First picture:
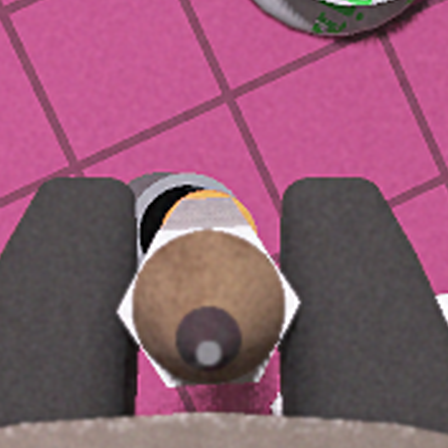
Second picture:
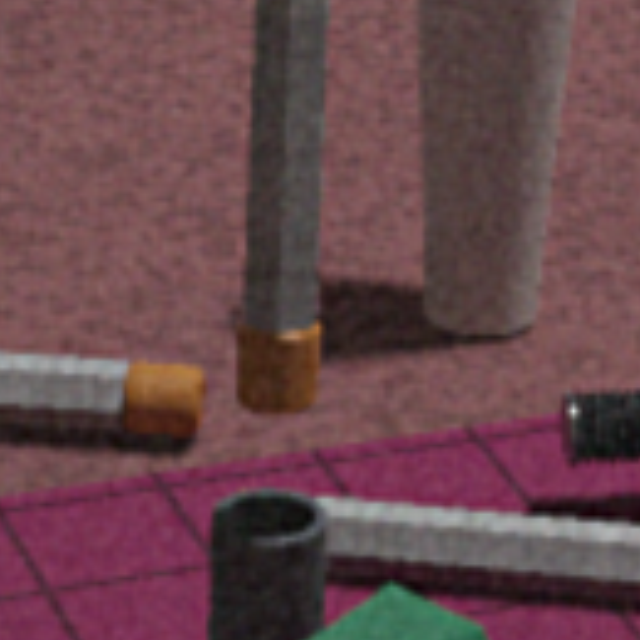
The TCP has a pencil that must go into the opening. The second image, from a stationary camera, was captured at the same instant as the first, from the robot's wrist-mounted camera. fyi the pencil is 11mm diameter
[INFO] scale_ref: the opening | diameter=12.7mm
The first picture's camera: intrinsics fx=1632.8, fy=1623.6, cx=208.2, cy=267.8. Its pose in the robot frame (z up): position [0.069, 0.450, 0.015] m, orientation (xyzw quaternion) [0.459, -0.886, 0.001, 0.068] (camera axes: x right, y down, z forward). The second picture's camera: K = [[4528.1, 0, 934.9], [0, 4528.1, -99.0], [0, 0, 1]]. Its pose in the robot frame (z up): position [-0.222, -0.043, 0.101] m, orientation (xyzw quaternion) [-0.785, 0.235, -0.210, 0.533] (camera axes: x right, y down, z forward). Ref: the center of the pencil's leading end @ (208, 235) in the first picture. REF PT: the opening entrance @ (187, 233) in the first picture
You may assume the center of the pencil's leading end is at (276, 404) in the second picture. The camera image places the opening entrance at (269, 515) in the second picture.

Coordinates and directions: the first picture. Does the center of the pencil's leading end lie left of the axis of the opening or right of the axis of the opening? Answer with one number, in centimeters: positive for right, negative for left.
0.1

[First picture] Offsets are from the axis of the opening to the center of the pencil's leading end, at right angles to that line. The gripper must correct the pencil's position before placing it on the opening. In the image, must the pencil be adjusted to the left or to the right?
To the left

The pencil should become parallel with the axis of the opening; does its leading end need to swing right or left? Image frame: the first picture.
left

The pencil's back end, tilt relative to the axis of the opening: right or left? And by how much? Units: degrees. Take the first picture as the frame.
left, 7°

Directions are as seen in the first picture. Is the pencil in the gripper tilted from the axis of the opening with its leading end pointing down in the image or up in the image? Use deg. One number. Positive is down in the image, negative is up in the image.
0
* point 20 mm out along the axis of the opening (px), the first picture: (206, 240)
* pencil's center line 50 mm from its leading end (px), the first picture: (208, 260)
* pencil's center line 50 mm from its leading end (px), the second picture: (290, 45)
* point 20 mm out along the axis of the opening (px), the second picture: (273, 383)
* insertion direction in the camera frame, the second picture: [-0.08, 0.94, 0.34]
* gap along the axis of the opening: 1.7 cm
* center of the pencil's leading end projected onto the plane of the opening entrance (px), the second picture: (272, 518)
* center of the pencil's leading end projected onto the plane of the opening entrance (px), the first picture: (192, 230)
